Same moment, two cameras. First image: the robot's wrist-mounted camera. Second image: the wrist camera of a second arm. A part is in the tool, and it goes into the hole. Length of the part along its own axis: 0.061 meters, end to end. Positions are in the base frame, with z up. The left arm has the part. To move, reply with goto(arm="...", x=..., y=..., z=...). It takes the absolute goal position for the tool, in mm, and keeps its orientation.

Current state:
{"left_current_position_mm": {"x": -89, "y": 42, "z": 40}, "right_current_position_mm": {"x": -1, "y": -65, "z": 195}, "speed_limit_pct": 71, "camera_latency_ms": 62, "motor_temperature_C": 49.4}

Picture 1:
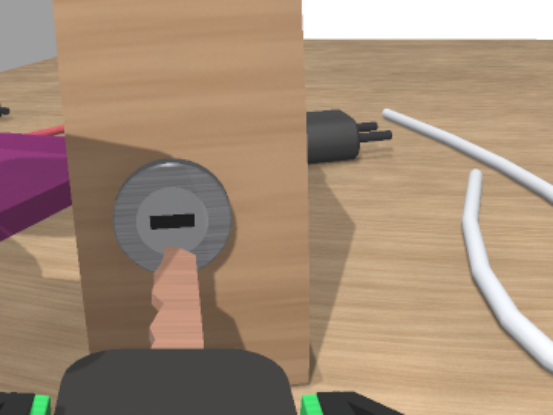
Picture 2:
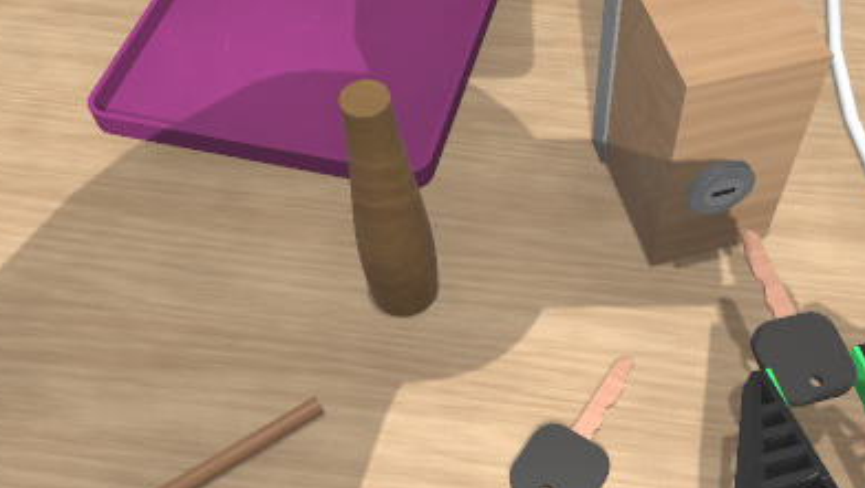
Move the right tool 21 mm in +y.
goto(arm="right", x=-1, y=-44, z=195)
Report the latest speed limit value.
71%
